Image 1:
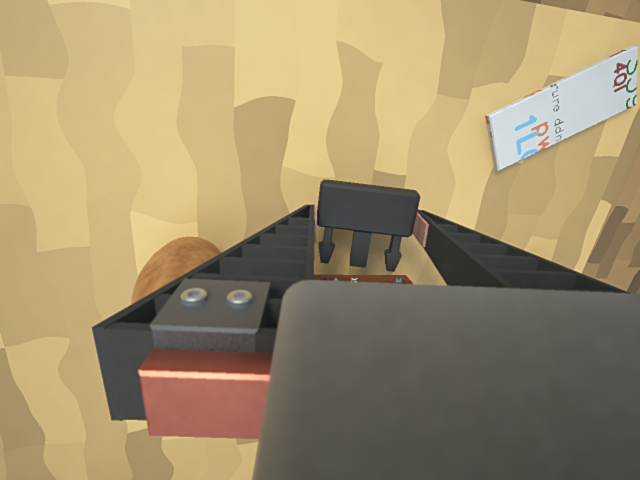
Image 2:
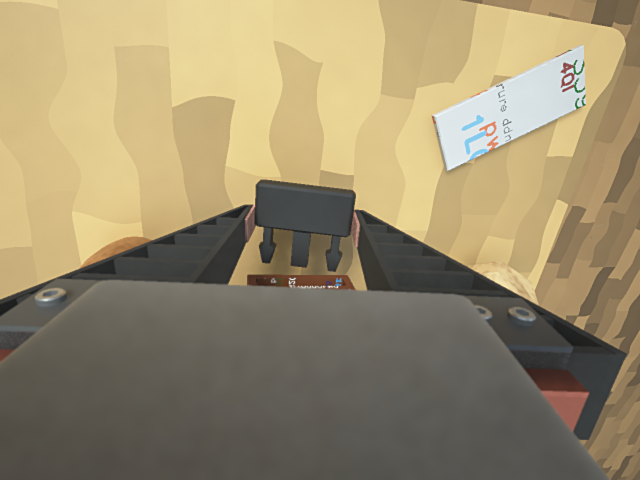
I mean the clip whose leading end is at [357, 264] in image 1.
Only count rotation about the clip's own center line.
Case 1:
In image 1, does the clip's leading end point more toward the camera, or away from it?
away
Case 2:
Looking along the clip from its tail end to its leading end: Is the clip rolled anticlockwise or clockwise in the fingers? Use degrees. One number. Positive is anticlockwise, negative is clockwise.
-4
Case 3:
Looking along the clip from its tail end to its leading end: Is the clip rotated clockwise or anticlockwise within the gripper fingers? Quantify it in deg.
clockwise, 4 degrees
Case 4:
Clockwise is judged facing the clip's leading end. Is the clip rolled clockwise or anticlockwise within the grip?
anticlockwise
